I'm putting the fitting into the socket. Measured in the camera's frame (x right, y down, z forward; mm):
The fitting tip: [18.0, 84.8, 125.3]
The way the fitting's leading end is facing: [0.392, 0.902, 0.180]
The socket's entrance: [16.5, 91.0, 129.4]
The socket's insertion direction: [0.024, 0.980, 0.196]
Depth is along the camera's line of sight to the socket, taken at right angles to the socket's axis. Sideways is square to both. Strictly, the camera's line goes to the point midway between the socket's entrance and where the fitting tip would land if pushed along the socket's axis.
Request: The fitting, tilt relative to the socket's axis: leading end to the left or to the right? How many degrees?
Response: right, 21.5 deg

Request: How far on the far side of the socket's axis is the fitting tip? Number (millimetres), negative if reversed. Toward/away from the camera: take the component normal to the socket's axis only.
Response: -3

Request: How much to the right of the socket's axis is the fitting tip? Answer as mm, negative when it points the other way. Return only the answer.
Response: 2
